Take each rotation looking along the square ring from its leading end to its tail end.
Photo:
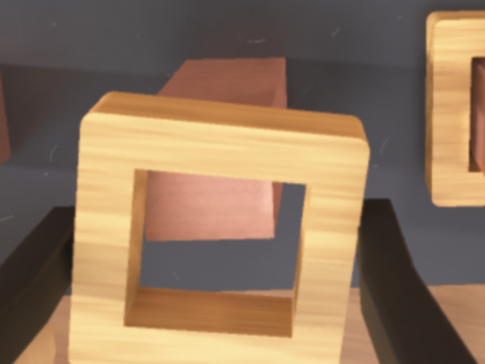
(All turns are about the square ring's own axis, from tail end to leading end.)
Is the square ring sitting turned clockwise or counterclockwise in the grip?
Counterclockwise
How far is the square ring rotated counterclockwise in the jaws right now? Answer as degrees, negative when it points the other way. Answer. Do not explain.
8
